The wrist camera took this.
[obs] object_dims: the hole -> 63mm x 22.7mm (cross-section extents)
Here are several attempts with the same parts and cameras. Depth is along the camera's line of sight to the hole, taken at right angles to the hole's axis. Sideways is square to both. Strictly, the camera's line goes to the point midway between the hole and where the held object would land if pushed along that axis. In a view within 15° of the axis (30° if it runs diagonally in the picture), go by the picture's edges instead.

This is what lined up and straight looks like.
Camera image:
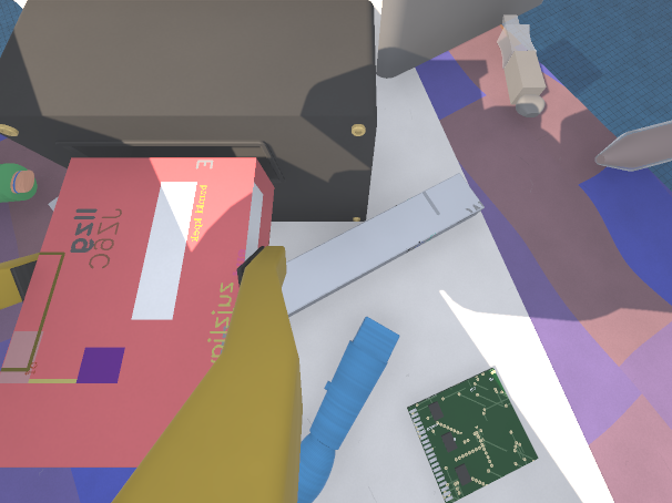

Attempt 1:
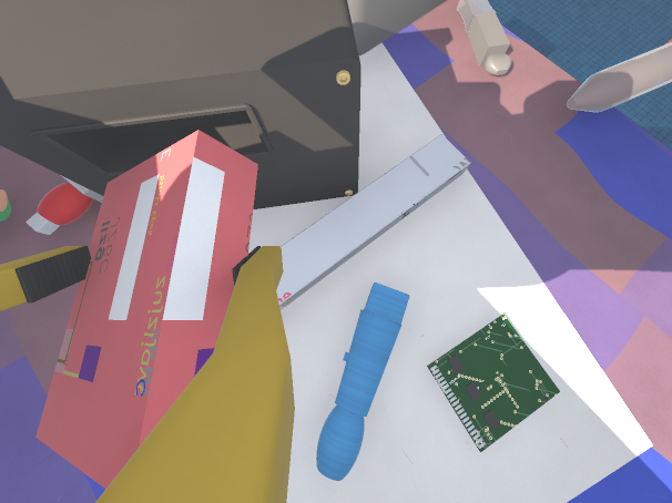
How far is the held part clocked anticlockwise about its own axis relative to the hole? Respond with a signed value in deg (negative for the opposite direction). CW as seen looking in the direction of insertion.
30.5

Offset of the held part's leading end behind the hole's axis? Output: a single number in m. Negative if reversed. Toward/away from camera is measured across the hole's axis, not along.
0.003

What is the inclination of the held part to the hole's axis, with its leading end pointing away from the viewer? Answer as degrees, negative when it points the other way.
-5.3
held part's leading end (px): (178, 173)
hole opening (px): (169, 147)

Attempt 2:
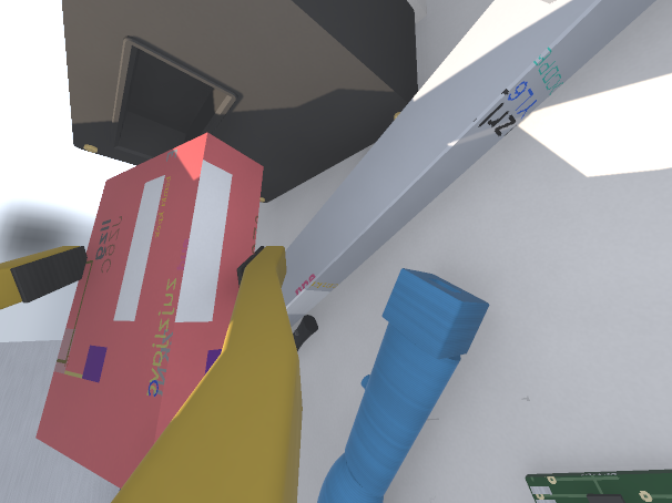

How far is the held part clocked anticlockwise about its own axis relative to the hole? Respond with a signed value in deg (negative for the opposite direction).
-18.1

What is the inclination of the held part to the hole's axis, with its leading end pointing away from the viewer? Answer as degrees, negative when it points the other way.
1.3
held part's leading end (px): (180, 173)
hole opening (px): (164, 126)

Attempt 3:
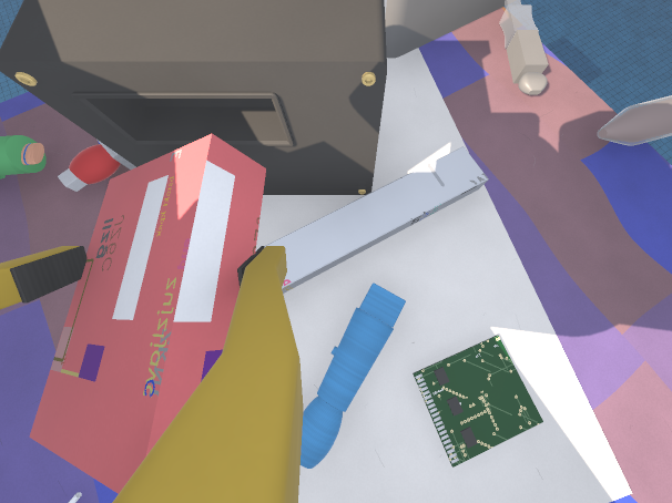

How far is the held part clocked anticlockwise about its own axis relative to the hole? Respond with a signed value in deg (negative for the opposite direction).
27.9

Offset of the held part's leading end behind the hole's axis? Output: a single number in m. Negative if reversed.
0.004
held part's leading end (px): (184, 173)
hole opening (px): (196, 124)

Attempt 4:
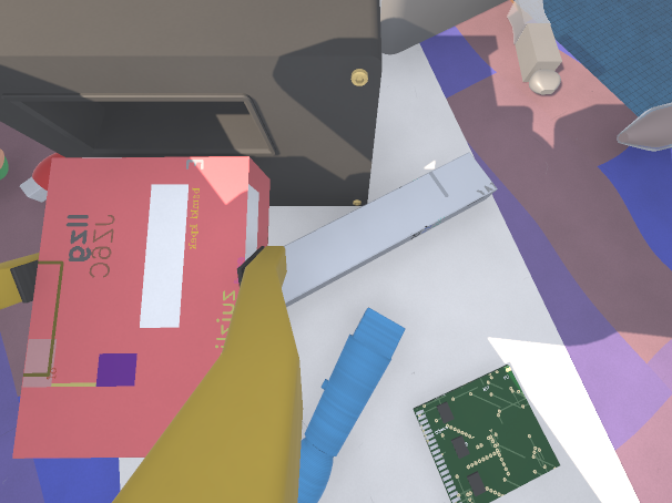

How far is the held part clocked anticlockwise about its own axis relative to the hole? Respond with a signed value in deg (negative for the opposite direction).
0.0

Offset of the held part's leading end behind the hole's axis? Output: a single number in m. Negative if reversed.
0.008

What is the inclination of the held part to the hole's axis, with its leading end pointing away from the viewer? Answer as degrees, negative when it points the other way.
-7.1
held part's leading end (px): (172, 169)
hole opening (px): (158, 130)

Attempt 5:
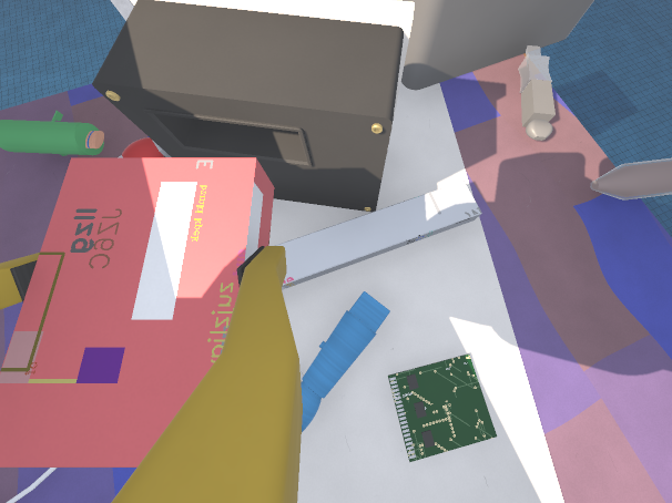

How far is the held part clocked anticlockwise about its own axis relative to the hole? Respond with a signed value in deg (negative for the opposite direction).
0.0

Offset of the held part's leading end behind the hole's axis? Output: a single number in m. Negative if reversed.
-0.013
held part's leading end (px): (183, 173)
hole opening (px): (235, 141)

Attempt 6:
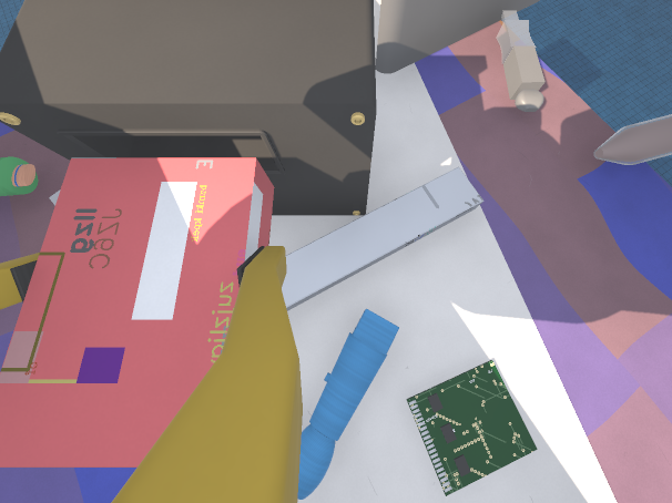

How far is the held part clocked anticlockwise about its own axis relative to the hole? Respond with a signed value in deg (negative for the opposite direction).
0.0

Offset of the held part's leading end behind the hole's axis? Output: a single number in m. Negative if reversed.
0.000

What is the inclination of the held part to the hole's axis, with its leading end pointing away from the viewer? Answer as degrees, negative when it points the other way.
0.0
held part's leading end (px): (182, 173)
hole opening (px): (185, 157)

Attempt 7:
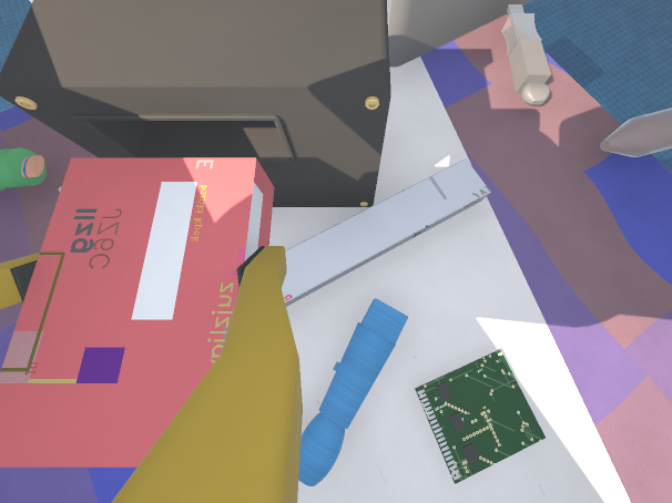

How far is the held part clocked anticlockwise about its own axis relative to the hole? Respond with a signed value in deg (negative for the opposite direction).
0.0

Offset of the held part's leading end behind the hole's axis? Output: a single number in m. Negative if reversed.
0.003

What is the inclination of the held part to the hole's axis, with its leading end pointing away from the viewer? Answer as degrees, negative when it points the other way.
0.0
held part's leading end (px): (183, 173)
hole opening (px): (197, 144)
